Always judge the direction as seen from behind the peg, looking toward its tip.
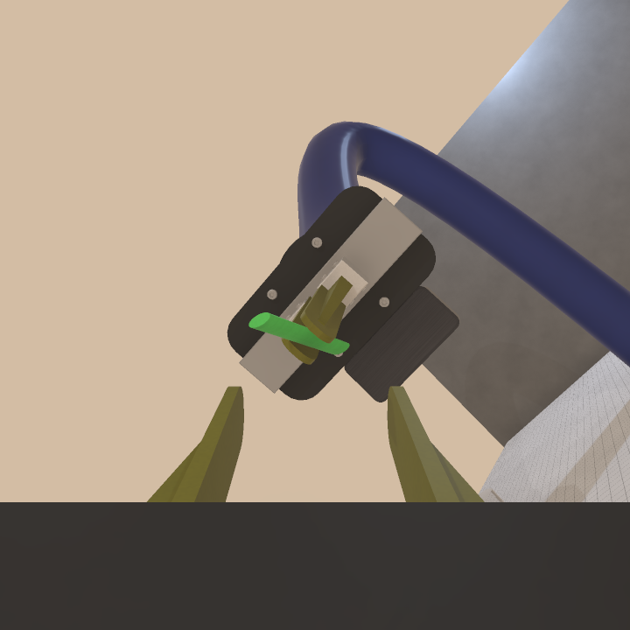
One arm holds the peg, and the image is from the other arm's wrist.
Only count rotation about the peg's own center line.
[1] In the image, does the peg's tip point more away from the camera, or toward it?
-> Toward

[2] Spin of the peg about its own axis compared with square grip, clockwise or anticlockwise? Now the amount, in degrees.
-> 23° anticlockwise

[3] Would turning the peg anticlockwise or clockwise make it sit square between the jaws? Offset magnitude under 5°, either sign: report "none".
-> Clockwise
